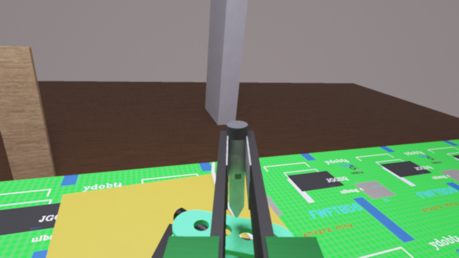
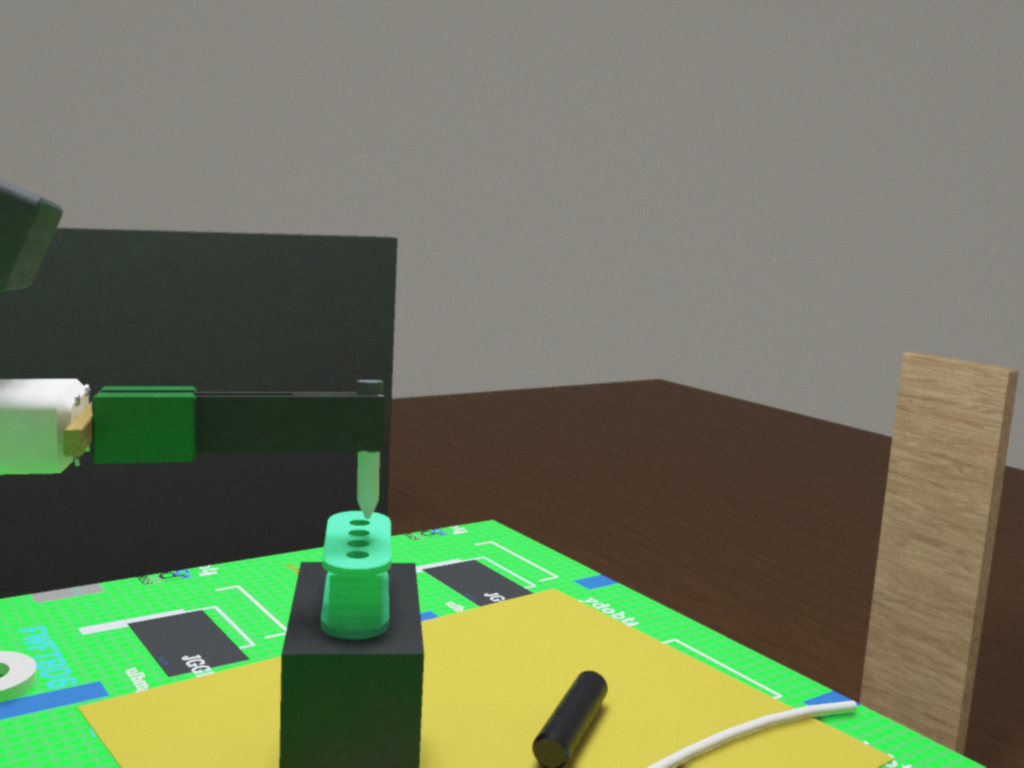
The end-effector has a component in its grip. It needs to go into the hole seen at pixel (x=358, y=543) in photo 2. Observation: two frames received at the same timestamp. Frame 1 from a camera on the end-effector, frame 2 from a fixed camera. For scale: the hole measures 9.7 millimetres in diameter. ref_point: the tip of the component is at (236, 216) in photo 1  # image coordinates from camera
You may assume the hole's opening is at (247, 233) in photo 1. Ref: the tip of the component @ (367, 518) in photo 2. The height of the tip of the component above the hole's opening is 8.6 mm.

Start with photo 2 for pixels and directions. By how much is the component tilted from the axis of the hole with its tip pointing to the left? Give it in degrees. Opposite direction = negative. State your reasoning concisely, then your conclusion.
Tip at (367, 518)
50 mm back along its center line: (369, 403)
If it were straight, that would be at (371, 405)
The difference has a component of 1.8 px to the left
At about 2.38 px/mm, that's 1.8 / 2.38 = 0.8 mm
Its top leans asin(0.8 / 50) = 1° that way, so its tip points to the right
=> -1
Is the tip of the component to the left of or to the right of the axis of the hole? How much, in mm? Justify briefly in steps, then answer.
Tip at (367, 518), hole at (358, 543)
Gap along the axis ≈ 8.6 mm
Pushed straight in, it lands at (367, 537)
Its miss has a component of 8.5 px to the right
Scale that way ≈ 2.36 px/mm
Offset = 8.5 / 2.36 = 3.6 mm
=> 3.6 mm right
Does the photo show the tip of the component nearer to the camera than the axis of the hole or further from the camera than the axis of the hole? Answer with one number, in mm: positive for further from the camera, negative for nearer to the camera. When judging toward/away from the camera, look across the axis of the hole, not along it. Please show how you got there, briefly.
Photo 2: tip at (367, 518), hole at (358, 543)
Photo 1: tip at (236, 216), hole at (247, 233)
Let g be the gap along the axis, d the offset away from photo 2's camera, and s the offset to the right in photo 2
s ≈ 3.6 mm
In photo 2 it looks 10.6 mm out along the axis: 0.94 g + 0.33 d = 10.6
In photo 1 it looks -7.7 mm across the axis (right is positive): -1.0 d - 0.01 s = -7.7
Solving: g = 8.6 mm, d = 7.7 mm
=> 7.7
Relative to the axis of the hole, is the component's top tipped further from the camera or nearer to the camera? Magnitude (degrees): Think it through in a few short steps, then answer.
If it were straight, the component would be seen about 72° from end-on
It's seen about 77° from end-on
Its top leans 77 - 72 = 5° further from the camera, so its tip points nearer to the camera
=> 5° further
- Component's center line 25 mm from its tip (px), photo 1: (236, 181)
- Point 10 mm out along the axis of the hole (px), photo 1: (249, 220)
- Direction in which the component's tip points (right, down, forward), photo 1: [0.01, 0.92, 0.39]
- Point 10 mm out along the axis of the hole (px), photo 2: (359, 520)
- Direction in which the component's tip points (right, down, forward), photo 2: [-0.03, 1.00, 0.09]
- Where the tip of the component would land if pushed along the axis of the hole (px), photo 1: (235, 227)
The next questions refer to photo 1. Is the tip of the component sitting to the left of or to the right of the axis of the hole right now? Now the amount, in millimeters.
7.6 mm left
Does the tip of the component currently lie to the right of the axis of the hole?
No
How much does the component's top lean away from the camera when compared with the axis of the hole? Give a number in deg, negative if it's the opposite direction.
-1
